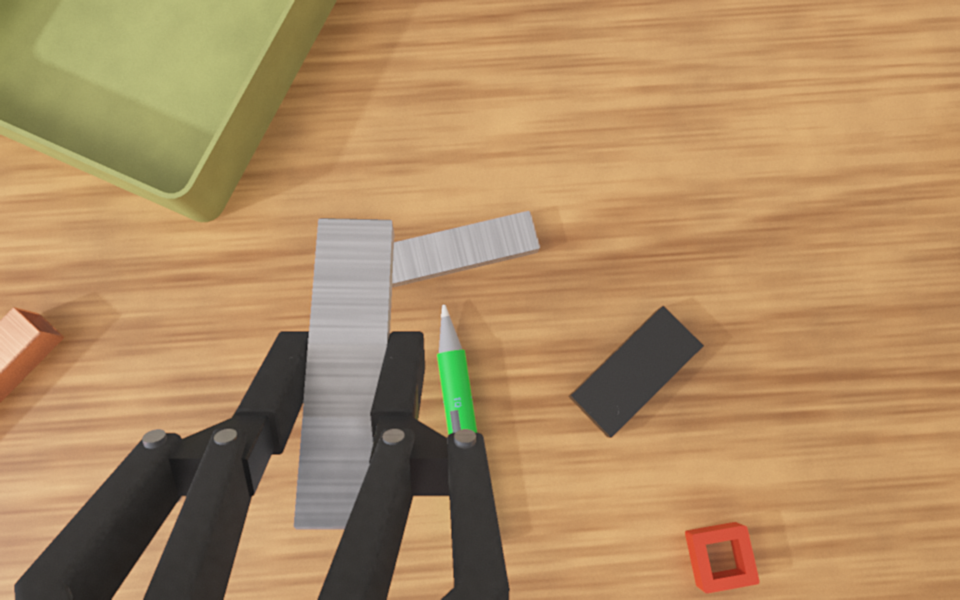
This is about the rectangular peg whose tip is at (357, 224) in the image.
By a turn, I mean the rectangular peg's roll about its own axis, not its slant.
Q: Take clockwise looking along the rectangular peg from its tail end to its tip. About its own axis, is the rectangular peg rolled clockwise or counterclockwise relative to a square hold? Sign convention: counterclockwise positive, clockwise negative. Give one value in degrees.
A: -3

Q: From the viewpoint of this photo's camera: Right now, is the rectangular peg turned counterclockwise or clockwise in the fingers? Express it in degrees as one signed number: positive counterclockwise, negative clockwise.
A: -3

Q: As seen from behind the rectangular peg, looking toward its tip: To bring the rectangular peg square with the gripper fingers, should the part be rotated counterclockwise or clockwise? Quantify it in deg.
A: Counterclockwise, 3 degrees

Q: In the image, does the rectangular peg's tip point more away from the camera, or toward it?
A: Away

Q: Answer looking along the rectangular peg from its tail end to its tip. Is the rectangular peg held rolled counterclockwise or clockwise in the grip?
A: Clockwise
